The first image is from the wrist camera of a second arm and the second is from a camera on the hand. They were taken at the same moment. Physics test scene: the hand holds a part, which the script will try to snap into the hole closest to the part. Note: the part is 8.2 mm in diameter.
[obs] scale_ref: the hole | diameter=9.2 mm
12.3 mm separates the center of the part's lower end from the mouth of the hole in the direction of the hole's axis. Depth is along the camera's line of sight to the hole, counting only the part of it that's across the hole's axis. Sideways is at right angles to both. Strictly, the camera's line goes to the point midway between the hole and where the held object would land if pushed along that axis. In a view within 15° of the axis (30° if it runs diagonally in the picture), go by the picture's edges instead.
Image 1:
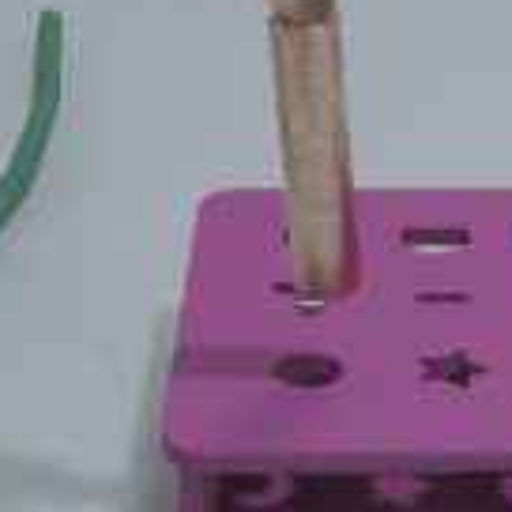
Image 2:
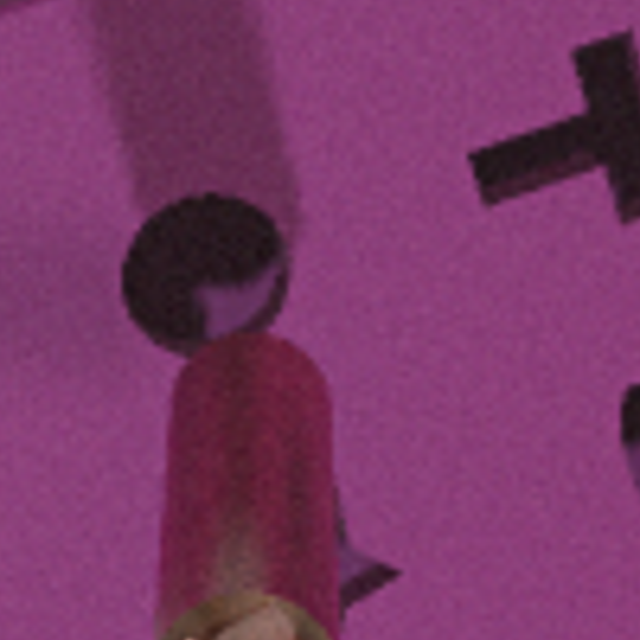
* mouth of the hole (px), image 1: (308, 369)
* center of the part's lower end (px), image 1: (328, 286)
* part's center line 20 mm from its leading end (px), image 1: (315, 147)
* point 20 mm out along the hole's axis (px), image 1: (305, 225)
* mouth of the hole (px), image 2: (206, 276)
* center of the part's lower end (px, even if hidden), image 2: (250, 404)
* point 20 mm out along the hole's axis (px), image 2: (282, 400)
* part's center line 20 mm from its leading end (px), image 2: (248, 545)
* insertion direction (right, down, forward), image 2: [-0.19, -0.22, 0.96]
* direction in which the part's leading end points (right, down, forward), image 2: [0.01, -0.21, 0.98]
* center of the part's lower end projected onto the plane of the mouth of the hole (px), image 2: (205, 327)
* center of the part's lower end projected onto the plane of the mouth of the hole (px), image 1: (329, 372)

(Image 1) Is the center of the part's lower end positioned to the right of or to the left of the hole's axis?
right

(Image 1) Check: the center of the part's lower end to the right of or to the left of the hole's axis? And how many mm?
3 mm right

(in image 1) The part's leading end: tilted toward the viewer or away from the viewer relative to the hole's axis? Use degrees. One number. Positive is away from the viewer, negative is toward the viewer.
11

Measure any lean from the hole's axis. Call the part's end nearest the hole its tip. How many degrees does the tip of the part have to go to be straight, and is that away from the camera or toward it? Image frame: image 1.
11°, toward the camera
